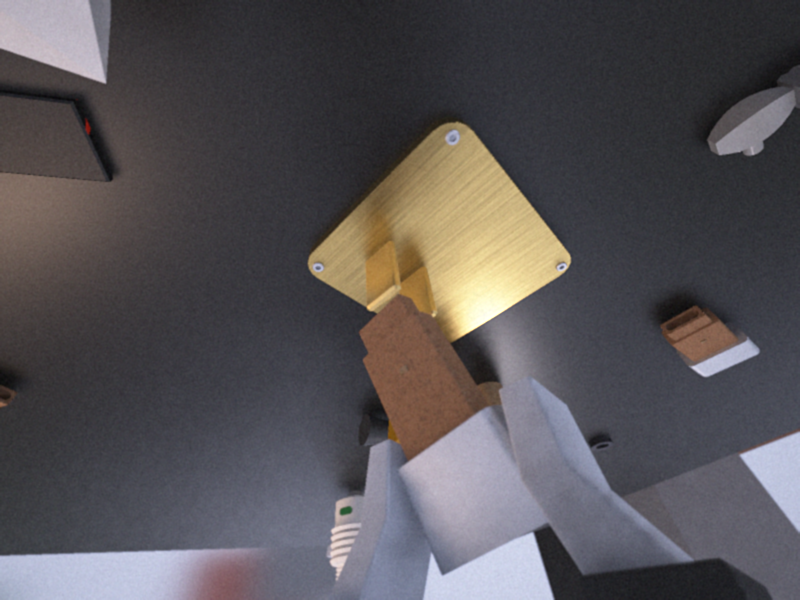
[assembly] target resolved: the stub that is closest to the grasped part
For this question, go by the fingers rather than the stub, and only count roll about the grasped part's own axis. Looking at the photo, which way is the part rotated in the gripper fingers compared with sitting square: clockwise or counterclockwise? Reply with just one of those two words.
clockwise
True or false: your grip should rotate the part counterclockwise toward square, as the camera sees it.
True
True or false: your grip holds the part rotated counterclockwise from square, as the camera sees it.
False
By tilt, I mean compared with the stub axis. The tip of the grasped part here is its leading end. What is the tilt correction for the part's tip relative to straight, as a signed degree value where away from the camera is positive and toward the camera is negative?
+9°
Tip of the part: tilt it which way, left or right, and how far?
20° to the right
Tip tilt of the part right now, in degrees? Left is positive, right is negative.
+20°
